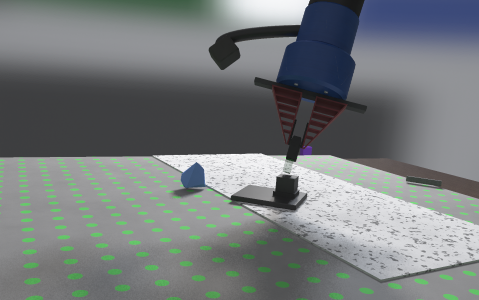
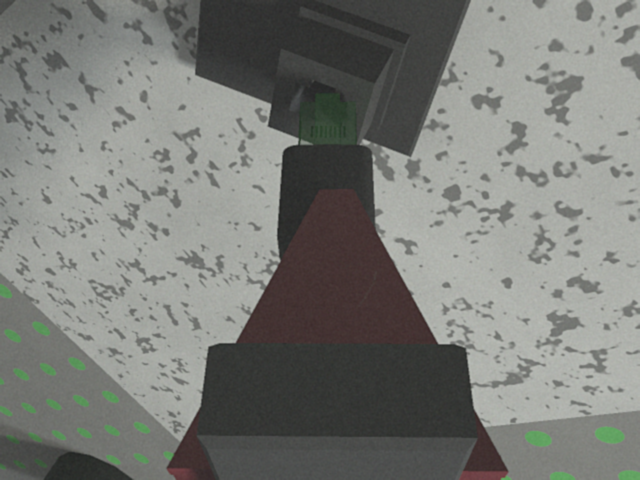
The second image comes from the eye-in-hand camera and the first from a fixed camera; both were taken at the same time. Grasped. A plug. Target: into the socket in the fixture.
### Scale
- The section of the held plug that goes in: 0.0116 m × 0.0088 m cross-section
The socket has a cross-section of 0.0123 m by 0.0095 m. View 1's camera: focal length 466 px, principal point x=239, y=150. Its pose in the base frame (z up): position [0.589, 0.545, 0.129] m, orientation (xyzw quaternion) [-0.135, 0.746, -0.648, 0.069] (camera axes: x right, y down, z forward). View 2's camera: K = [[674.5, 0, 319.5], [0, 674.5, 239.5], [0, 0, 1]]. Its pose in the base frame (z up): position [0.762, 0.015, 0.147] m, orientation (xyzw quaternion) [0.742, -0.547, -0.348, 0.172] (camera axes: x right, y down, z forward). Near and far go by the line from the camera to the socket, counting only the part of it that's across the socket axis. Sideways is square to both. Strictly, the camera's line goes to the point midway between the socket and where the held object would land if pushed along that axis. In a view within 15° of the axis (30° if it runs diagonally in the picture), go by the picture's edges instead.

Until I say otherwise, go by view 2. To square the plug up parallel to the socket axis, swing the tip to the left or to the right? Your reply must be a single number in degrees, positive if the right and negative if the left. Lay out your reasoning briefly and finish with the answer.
Tip at x=328, y=112
20 mm back along its center line: x=327, y=183
If it were straight, that would be at x=294, y=165
The difference has a component of 37.1 px to the right
At about 5.19 px/mm, that's 37.1 / 5.19 = 7.1 mm
Its rear end leans asin(7.1 / 20) = 21° that way, so its tip points to the left
So: 21
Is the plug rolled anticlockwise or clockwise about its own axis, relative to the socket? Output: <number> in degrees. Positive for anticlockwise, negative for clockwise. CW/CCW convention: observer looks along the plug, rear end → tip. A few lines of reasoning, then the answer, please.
Across its tip, its midline runs from x=300, y=113 to x=355, y=112
Matched to the socket, that would run from x=301, y=109 to x=354, y=116
So it's rolled about 11° anticlockwise
So: 11
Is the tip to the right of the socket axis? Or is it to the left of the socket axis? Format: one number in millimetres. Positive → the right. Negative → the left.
2.6
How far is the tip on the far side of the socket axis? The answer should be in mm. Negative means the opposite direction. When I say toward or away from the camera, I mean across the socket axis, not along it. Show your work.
View 2: tip at x=328, y=112, socket at x=318, y=106
View 1: tip at x=287, y=172, socket at x=287, y=176
Let g be the gap along the axis, d the offset away from view 2's camera, and s the offset to the right in view 2
s ≈ 2.6 mm
In view 2 it looks -0.1 mm out along the axis: 0.59 g + 0.81 d - 0.01 s = -0.1
In view 1 it looks 3.9 mm out along the axis: 0.98 g - 0.09 d + 0.17 s = 3.9
Solving: g = 3.3 mm, d = -2.5 mm
So: -2.5
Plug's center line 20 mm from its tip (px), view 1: x=292, y=155
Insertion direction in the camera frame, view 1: [-0.07, 0.99, 0.15]
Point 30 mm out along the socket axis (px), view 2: x=265, y=186
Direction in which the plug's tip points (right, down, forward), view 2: [0.02, -0.80, 0.60]
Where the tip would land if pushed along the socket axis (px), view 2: x=333, y=105
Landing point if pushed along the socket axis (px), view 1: x=287, y=175
